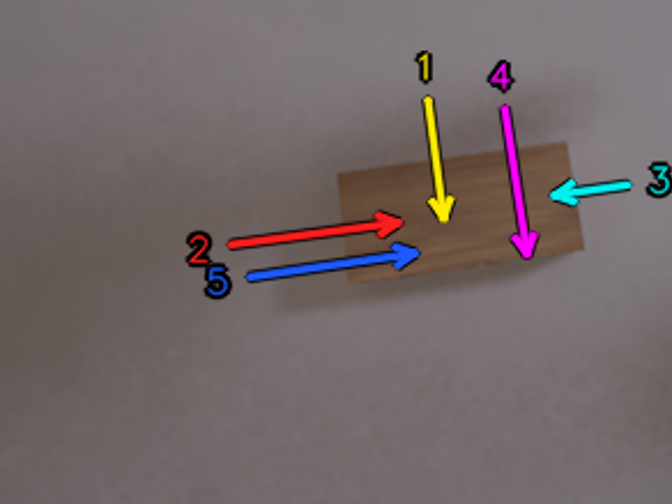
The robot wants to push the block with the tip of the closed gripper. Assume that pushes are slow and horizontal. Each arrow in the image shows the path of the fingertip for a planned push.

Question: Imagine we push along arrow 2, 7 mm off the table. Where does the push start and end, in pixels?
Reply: From [231, 244] to [397, 222]

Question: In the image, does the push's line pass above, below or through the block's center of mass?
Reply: Through it

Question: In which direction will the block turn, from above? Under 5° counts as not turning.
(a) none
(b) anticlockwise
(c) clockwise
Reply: a
